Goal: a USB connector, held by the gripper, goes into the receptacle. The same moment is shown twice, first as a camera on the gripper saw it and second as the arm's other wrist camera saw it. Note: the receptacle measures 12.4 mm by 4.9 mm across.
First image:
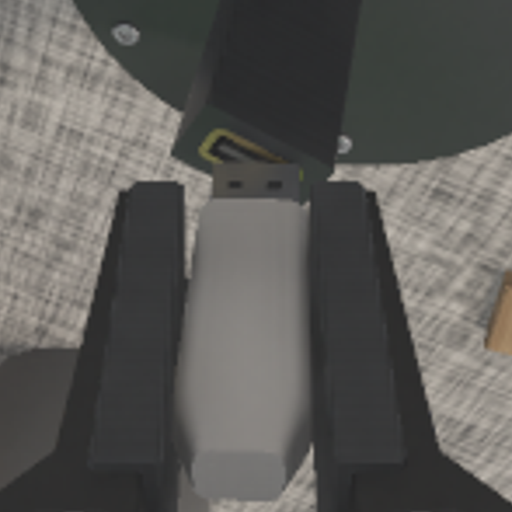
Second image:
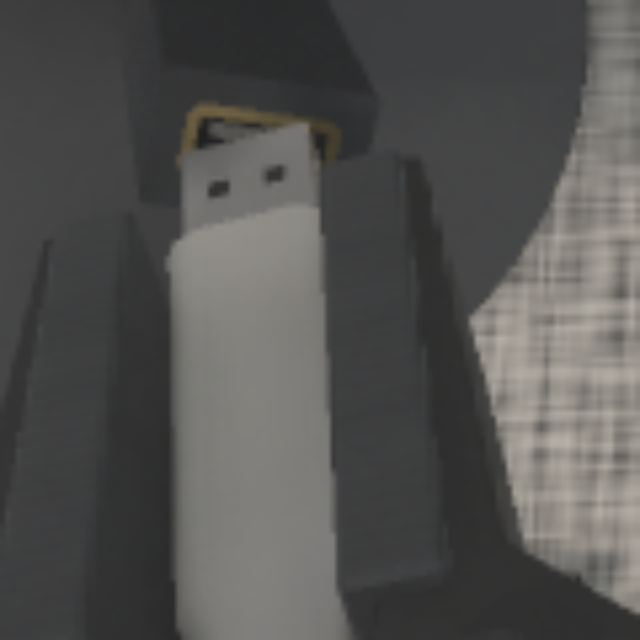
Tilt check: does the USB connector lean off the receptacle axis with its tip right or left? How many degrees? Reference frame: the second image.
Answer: 9° right
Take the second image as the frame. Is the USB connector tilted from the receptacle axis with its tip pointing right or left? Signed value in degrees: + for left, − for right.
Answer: -9
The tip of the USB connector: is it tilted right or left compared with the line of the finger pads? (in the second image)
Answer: left
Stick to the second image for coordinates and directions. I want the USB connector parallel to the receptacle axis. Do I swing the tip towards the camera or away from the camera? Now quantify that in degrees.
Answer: 17° away
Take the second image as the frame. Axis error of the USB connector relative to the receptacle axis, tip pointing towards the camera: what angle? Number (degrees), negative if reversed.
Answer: 17
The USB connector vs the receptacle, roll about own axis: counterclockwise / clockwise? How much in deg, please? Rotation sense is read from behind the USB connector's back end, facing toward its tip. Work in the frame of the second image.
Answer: 29° counterclockwise
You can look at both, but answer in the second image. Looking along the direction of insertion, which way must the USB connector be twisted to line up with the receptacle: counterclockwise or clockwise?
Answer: clockwise
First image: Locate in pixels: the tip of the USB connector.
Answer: [256, 175]
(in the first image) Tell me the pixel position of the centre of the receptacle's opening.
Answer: [251, 162]
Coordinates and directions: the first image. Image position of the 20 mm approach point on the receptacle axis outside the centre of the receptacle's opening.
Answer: [220, 285]
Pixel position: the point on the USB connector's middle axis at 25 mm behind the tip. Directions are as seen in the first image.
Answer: [249, 296]
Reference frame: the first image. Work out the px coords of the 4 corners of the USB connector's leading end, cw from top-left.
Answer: [214, 160], [298, 162], [298, 190], [214, 188]
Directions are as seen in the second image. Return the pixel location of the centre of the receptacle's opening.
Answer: [260, 149]
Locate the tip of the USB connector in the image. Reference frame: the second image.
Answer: [249, 153]
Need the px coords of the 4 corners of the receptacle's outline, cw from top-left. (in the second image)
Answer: [200, 115], [329, 133], [318, 182], [190, 164]
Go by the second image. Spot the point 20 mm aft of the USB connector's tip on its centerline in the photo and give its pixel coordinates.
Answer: [263, 330]
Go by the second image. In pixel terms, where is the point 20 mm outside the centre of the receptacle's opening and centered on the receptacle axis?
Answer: [292, 253]
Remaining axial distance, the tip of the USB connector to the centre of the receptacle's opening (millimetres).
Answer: 1.6 mm
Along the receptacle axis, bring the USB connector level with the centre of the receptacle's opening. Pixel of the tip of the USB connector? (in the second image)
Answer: [247, 146]
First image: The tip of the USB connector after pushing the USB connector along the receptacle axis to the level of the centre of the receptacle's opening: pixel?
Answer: [258, 166]
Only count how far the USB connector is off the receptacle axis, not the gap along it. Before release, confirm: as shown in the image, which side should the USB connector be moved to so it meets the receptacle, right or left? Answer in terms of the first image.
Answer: Left
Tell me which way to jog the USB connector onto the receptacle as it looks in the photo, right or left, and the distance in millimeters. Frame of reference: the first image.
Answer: Left, 1.2 millimeters
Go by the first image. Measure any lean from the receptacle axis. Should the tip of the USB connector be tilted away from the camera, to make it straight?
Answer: No
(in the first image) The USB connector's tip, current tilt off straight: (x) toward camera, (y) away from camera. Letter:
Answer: y
